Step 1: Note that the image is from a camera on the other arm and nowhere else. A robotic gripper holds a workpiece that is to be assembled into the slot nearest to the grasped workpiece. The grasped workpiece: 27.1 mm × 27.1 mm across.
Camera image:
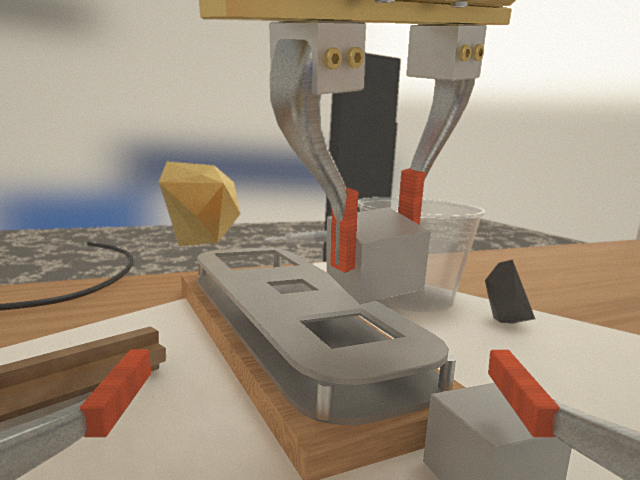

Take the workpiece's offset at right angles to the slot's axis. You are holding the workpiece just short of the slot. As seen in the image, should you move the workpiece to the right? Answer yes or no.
No
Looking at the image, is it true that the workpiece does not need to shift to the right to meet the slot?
Yes
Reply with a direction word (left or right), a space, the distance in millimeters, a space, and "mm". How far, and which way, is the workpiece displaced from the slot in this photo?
right 8.4 mm
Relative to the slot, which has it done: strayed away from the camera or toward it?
away
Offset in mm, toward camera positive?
-5.1 mm
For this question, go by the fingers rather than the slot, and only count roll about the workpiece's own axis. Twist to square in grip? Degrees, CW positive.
-17.7°
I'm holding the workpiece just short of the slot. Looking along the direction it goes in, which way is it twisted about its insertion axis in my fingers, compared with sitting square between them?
Clockwise
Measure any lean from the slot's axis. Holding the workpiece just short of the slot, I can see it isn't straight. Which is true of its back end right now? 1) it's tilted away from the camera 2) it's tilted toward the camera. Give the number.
2
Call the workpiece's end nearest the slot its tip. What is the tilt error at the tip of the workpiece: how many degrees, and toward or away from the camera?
12.1° away from the camera
